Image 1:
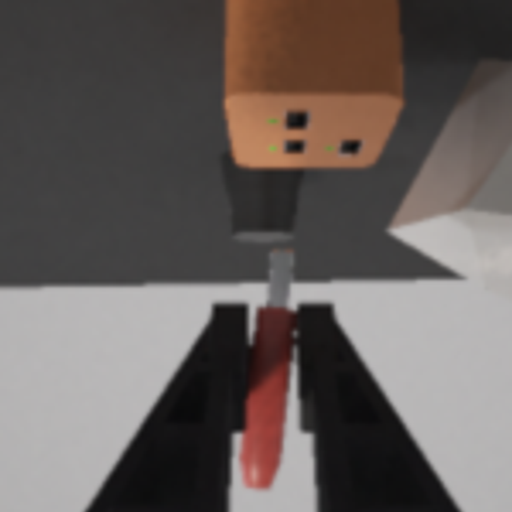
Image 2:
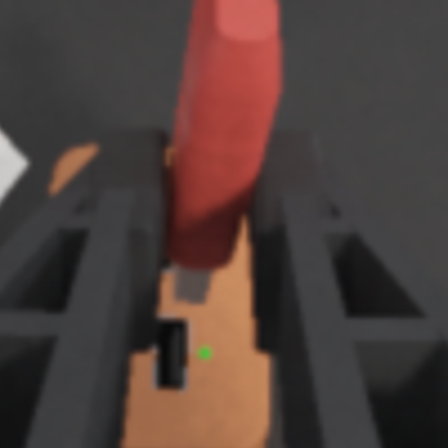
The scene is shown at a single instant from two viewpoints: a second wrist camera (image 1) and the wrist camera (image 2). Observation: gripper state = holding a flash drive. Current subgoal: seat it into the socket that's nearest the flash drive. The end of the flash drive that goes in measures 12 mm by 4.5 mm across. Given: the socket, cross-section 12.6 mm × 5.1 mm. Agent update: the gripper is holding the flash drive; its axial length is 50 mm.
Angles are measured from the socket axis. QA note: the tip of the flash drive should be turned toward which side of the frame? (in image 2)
Right
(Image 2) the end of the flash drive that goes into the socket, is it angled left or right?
left
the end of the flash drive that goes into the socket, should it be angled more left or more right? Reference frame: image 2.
right
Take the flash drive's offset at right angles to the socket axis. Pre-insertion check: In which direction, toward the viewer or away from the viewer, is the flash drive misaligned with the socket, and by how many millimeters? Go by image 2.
Toward the viewer, 2 mm
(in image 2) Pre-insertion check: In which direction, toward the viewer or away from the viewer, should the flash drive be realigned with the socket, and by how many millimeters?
Away from the viewer, 2 mm
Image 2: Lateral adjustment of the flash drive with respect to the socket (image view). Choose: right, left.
Left
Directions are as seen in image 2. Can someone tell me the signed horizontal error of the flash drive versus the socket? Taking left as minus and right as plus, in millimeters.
+3 mm
